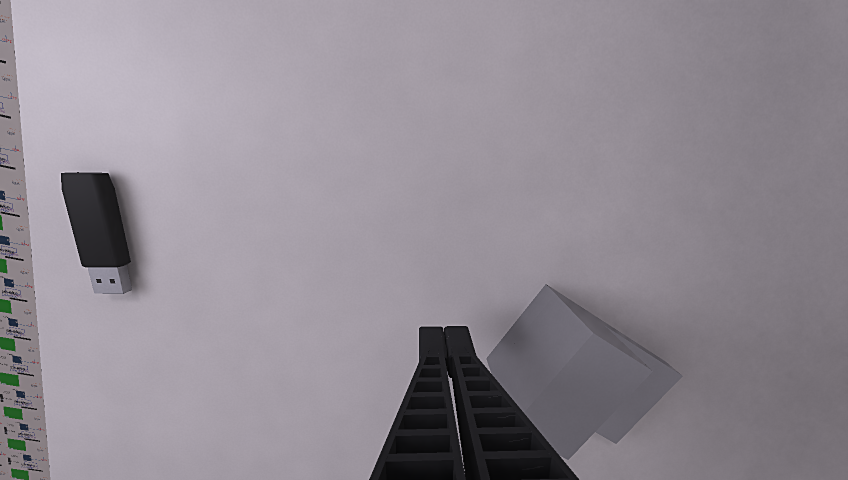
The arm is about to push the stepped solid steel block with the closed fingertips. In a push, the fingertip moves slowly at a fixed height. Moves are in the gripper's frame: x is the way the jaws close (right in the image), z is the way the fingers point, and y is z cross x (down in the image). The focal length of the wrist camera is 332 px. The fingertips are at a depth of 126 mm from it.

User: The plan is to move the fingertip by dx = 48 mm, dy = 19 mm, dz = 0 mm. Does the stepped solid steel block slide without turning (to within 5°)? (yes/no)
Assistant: yes

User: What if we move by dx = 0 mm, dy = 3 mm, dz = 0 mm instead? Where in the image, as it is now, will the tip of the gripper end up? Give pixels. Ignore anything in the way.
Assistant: (442, 342)
